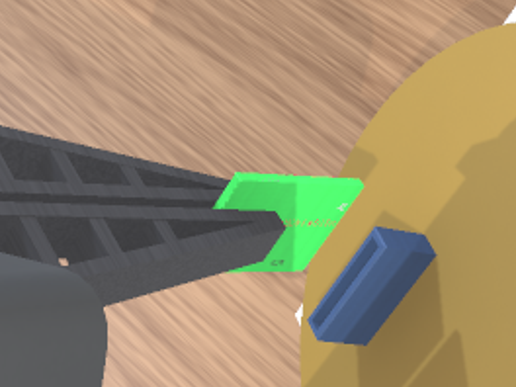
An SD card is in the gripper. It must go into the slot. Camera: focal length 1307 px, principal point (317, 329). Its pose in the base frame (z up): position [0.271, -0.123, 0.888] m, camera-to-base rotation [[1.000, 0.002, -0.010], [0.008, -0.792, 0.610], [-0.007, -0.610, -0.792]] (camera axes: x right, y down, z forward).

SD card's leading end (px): (330, 225)
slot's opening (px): (344, 284)
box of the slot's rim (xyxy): [311, 236, 378, 330]
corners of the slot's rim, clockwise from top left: (372, 236), (378, 247), (316, 330), (311, 320)
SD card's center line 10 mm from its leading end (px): (294, 225)
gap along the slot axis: 8.2 mm
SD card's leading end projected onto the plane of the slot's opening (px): (362, 231)
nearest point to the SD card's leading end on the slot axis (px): (312, 280)
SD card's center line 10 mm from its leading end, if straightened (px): (290, 219)
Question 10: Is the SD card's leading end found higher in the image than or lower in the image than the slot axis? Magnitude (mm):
11.3 mm higher
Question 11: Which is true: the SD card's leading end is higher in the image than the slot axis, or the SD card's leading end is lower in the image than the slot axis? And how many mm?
11.3 mm higher
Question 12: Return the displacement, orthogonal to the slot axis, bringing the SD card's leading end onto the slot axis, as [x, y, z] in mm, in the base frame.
[-3.7, -6.5, -9.1]
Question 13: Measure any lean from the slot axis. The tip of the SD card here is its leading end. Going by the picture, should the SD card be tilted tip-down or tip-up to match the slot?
tip-down
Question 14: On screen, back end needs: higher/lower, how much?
Higher, 6°
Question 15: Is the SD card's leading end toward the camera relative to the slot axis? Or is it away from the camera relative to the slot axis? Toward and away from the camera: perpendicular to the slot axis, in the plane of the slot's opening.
toward
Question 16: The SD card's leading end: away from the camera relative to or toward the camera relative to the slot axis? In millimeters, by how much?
3.3 mm toward
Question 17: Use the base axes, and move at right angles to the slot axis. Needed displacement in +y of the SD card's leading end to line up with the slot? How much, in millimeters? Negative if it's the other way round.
-6.5
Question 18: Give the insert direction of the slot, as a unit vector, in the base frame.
[0.78, 0.31, -0.54]
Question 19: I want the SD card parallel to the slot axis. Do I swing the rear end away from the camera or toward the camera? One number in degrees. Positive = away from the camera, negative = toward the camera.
8
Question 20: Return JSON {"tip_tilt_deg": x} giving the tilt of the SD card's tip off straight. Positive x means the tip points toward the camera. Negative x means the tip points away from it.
{"tip_tilt_deg": -8}
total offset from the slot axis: 11.8 mm
